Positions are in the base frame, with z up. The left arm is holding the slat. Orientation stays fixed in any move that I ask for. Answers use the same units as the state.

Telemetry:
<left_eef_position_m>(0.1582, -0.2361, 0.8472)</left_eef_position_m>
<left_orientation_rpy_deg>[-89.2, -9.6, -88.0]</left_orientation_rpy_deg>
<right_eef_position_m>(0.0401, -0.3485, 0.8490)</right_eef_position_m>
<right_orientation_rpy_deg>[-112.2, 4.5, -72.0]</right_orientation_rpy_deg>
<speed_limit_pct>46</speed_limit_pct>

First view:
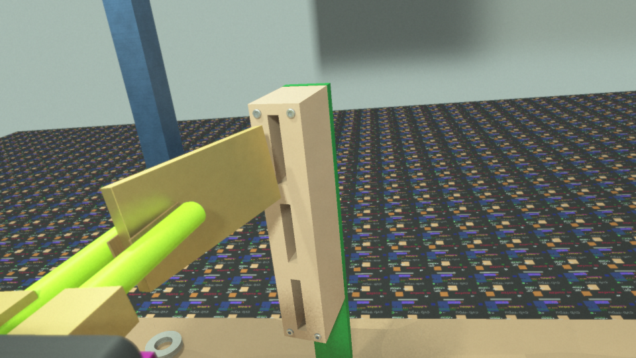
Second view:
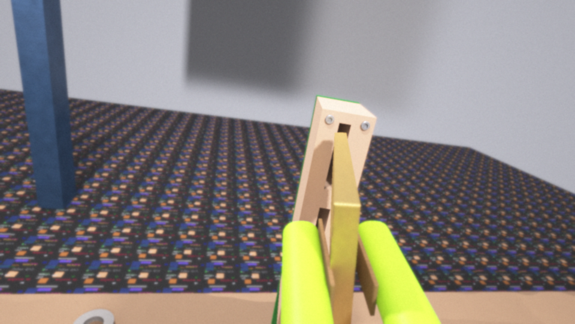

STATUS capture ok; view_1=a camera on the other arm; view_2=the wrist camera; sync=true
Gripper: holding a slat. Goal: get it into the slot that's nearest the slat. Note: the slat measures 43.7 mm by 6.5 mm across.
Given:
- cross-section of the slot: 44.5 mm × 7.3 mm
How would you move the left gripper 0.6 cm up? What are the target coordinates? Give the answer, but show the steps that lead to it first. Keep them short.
Now at (0.1582, -0.2361, 0.8472)
Move by (0.0000, 0.0000, 0.0060)
x: 0.1582 + 0.0000 = 0.1582
y: -0.2361 + 0.0000 = -0.2361
z: 0.8472 + 0.0060 = 0.8532
Answer: (0.1582, -0.2361, 0.8532)
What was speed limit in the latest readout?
46%
